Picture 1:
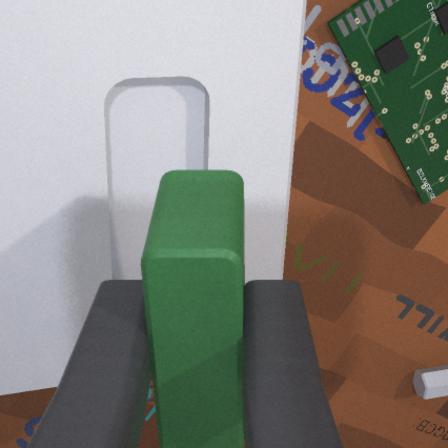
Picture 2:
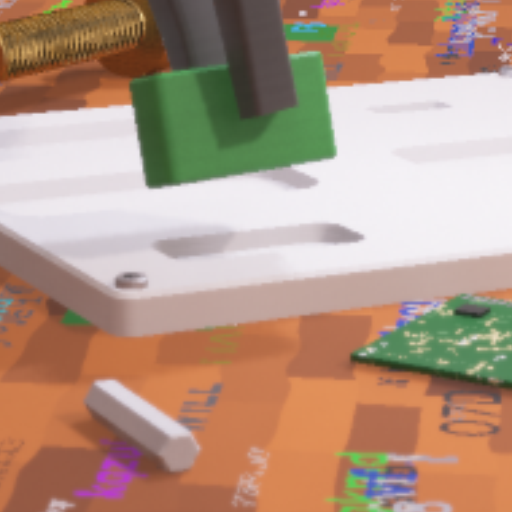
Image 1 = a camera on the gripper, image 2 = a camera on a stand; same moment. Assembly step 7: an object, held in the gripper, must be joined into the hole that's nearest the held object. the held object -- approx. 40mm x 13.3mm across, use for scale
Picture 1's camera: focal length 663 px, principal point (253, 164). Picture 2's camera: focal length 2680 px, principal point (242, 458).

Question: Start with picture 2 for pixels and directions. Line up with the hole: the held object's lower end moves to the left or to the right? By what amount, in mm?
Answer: right, 3.3 mm

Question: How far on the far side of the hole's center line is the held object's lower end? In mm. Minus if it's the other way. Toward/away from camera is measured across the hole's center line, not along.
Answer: -8.2

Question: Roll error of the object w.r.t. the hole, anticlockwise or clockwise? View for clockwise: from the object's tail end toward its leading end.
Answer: anticlockwise

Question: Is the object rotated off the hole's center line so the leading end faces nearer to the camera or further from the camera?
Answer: nearer

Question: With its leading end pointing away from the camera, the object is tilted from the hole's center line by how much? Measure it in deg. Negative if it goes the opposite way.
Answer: -12

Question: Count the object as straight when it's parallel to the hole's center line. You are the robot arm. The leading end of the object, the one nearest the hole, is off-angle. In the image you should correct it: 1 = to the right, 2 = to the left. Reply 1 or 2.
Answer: 2

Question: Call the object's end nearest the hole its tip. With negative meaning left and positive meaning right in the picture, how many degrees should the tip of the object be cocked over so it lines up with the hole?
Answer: -10°
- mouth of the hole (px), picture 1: (158, 193)
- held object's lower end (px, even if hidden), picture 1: (206, 269)
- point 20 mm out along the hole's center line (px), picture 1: (177, 252)
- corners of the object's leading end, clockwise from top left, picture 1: (165, 172), (238, 172), (241, 351), (178, 351)
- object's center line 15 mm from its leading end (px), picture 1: (200, 330)
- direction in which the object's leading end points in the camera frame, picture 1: [0.00, -0.48, 0.88]
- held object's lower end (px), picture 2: (242, 174)
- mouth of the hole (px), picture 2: (258, 241)
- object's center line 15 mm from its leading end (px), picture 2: (231, 100)
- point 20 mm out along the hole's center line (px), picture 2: (259, 146)
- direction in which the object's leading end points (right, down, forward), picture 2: [0.16, 0.98, 0.12]
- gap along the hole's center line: 16.1 mm
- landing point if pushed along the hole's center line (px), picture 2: (241, 250)
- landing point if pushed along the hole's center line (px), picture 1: (188, 221)
